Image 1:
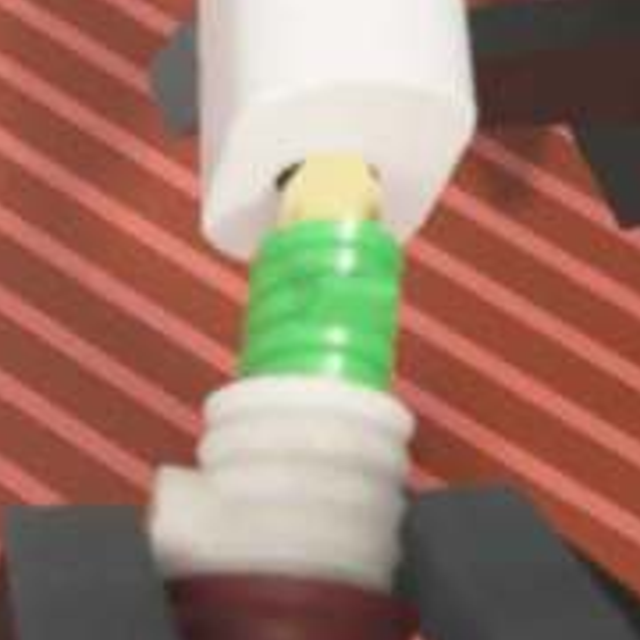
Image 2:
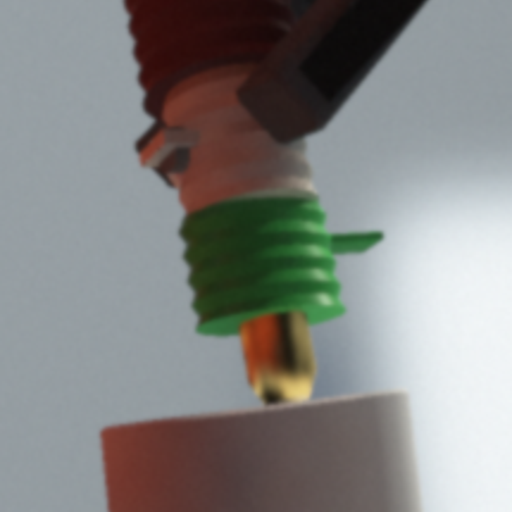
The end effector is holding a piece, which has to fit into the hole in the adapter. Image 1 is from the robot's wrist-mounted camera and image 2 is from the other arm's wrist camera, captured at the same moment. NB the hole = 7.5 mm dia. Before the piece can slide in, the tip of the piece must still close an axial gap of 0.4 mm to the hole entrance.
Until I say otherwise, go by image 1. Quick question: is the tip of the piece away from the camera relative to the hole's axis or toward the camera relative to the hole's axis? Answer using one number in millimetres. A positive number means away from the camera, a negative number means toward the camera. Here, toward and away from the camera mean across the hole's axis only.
-2.9

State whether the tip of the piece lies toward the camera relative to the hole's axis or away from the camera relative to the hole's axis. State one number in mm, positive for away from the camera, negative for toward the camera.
-2.9

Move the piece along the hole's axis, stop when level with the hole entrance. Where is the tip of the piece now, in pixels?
(335, 160)

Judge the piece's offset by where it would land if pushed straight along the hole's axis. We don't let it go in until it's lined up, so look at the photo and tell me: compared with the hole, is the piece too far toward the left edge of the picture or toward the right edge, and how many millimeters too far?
Toward the right edge, 0.8 mm

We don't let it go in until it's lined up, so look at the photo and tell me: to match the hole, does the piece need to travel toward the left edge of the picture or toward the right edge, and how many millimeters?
Toward the left edge, 0.8 mm

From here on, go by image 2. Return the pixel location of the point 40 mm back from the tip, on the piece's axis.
(212, 27)

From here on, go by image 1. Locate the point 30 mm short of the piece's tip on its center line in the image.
(288, 575)

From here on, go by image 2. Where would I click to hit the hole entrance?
(259, 409)

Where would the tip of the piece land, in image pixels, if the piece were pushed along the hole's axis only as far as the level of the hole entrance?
(287, 405)

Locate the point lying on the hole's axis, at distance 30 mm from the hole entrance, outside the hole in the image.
(219, 104)

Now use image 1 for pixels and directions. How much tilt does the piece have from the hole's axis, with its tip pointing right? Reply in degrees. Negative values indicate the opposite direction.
7.3

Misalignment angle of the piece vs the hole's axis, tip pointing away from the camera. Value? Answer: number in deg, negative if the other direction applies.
2.3

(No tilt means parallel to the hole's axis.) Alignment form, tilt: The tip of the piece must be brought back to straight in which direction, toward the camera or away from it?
The tip must be brought back 2.3° toward the camera.

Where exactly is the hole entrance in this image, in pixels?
(326, 179)

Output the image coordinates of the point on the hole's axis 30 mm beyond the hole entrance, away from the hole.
(337, 586)

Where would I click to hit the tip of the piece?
(336, 165)

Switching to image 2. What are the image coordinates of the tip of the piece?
(287, 401)

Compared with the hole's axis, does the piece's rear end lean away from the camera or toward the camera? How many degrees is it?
Away, 6.9°

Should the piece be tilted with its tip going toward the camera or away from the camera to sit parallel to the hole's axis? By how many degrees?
Away, 6.9°
